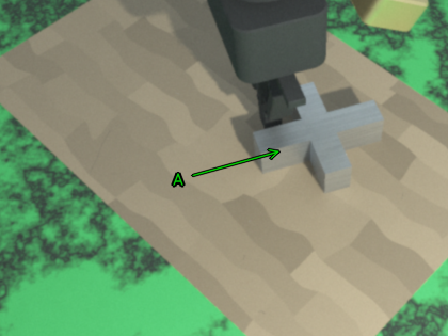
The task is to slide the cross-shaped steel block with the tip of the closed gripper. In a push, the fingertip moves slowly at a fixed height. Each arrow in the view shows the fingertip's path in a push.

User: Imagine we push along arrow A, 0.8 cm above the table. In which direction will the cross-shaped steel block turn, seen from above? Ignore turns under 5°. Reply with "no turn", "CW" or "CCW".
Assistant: no turn
